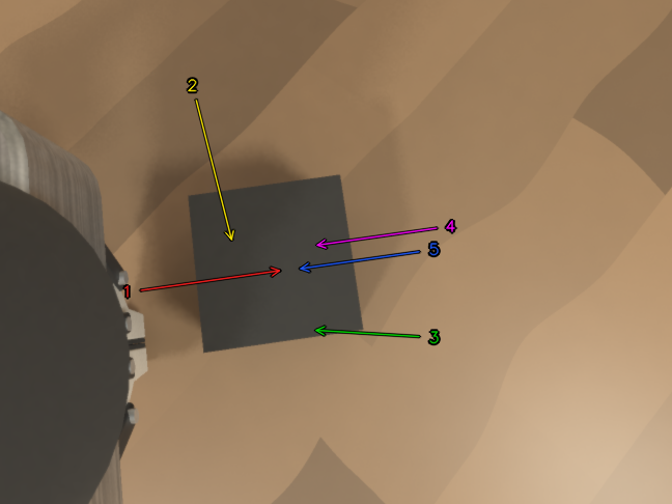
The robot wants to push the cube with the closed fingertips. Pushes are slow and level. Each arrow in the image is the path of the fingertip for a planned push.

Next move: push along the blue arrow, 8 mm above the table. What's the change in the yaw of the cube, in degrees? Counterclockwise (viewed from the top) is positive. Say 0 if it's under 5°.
0
